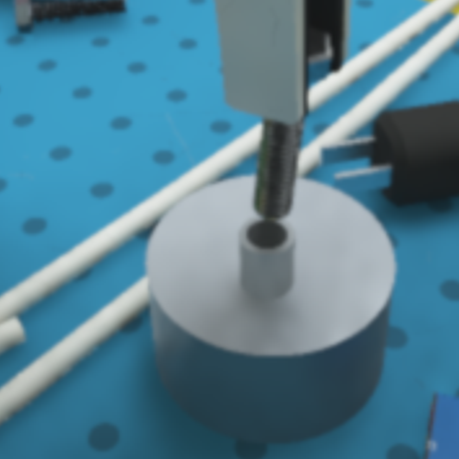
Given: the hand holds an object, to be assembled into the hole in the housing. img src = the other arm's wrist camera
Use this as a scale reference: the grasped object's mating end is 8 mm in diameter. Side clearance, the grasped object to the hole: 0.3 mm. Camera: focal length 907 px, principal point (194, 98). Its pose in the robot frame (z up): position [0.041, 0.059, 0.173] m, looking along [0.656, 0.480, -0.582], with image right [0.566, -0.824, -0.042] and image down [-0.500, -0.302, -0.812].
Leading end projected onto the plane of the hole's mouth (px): (271, 232)
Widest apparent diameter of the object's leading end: 38 px
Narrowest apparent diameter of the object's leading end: 27 px
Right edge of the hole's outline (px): (288, 234)
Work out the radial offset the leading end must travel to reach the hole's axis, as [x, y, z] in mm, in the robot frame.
[-0.9, 0.5, 0.0]
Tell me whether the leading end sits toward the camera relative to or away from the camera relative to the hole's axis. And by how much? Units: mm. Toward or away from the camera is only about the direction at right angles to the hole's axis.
Away, 0.5 mm
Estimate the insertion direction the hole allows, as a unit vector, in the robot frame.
[0.00, 0.00, -1.00]
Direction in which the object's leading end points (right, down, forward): [-0.04, 0.79, 0.61]
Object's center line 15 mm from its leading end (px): (279, 151)
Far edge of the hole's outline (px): (267, 219)
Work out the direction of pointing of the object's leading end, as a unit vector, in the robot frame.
[-0.02, 0.09, -1.00]
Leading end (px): (271, 207)
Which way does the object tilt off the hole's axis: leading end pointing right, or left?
Left
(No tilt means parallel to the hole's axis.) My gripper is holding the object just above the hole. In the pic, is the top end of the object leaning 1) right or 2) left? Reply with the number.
1
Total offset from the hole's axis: 1.1 mm
